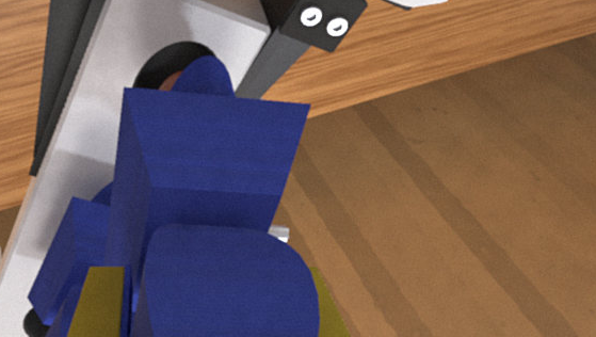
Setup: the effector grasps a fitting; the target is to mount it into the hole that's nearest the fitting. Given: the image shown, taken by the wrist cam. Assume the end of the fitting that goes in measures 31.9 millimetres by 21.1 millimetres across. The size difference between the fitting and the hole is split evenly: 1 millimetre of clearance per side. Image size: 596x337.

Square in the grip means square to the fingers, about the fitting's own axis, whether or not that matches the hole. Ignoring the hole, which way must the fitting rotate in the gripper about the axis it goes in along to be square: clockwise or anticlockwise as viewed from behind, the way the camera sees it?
anticlockwise
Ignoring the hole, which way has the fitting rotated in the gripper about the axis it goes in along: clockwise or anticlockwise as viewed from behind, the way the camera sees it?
clockwise
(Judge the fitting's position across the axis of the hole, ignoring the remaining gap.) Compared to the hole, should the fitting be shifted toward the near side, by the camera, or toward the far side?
Toward the far side, 3.0 mm.
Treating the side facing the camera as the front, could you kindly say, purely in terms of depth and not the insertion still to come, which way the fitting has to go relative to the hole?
Toward the back
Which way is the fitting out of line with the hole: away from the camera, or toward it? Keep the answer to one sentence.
It is out of line toward the camera.
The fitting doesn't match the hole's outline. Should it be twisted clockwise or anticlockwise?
clockwise
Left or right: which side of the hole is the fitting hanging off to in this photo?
right
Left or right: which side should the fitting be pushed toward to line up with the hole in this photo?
left
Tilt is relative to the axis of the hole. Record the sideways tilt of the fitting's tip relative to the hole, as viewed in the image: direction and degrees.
Left, 2°
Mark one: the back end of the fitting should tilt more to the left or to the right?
left
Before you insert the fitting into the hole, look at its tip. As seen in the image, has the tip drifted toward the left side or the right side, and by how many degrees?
The left side, 2 degrees
